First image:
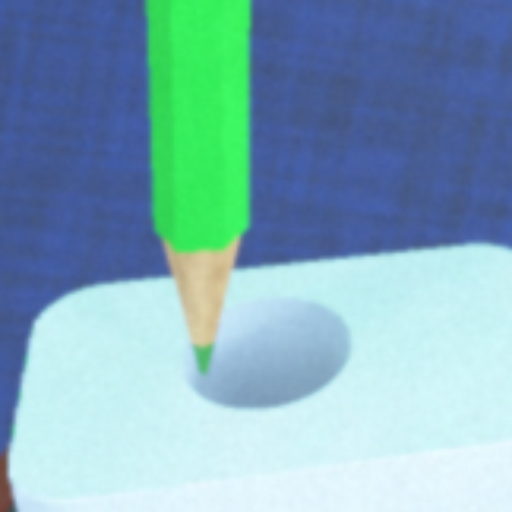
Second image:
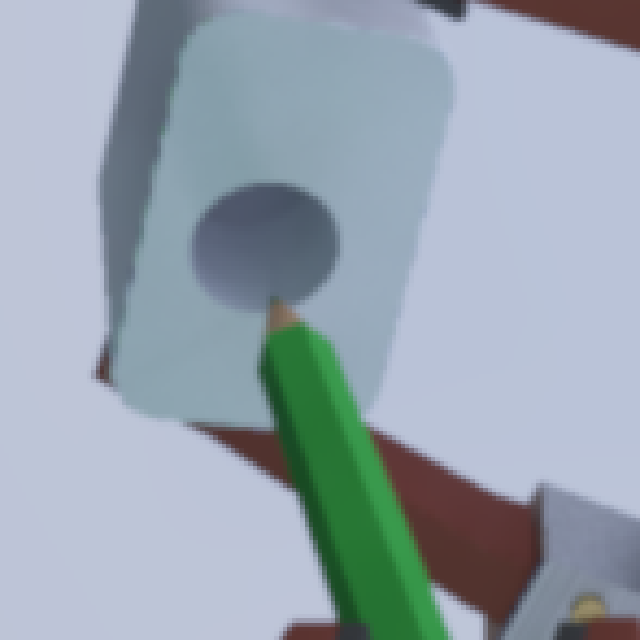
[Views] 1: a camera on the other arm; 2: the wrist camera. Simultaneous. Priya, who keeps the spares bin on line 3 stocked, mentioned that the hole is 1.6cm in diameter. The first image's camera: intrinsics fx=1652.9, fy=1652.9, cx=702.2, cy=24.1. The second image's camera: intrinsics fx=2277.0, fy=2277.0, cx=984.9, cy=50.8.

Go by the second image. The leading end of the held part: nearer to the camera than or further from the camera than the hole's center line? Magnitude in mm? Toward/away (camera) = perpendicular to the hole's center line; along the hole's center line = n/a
6.2 mm further
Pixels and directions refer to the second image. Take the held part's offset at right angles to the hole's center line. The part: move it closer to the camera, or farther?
Closer
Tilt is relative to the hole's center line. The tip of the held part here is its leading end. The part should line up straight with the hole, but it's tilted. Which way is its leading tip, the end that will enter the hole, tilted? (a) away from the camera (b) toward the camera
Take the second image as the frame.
a
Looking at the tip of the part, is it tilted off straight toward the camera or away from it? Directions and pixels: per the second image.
Away
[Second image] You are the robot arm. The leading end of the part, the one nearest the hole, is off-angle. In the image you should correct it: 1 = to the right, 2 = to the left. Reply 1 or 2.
1
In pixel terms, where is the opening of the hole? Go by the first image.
[267, 351]
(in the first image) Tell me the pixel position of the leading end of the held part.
[203, 371]
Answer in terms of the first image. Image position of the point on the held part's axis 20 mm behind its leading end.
[201, 200]
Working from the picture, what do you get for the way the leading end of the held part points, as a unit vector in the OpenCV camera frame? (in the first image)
[-0.14, 0.86, 0.49]
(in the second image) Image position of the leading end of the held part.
[273, 298]
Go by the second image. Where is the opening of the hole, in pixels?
[265, 248]
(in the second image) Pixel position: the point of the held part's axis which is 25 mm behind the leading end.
[304, 385]
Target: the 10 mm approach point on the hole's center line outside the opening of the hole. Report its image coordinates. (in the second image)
[274, 288]
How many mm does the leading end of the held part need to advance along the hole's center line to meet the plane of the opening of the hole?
0.2 mm
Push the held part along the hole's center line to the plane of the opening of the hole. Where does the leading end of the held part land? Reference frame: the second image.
[273, 298]
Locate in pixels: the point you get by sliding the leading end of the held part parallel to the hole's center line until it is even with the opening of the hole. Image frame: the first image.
[203, 373]
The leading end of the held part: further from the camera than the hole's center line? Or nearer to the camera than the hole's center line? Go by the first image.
Nearer
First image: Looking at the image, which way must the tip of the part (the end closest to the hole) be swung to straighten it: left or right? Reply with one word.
right
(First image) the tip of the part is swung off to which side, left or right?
left
